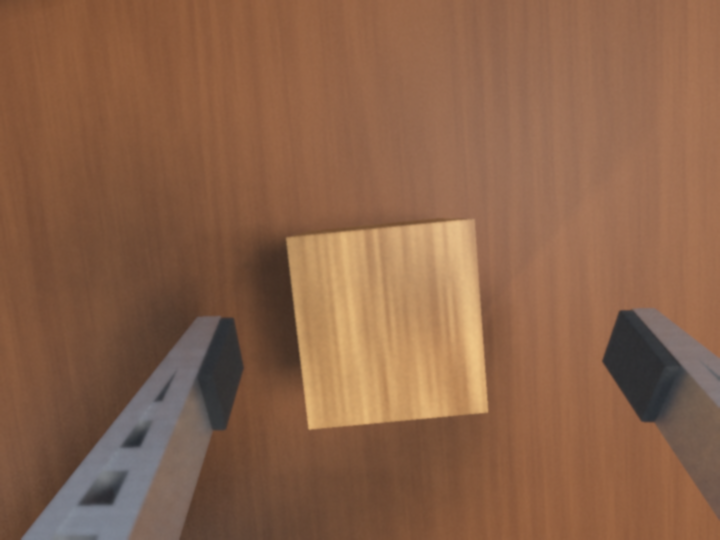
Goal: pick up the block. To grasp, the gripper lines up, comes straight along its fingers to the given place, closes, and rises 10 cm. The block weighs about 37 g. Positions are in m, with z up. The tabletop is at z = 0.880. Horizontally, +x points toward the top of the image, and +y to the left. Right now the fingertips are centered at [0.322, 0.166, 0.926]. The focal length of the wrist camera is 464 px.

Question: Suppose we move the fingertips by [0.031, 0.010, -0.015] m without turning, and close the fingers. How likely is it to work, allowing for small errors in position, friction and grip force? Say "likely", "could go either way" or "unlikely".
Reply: could go either way

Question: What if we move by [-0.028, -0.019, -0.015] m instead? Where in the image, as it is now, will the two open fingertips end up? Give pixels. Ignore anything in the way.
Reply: [343, 444] and [650, 438]

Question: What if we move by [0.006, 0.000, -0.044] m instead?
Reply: [278, 279] and [528, 274]

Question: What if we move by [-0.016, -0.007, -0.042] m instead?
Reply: [303, 356] and [550, 351]
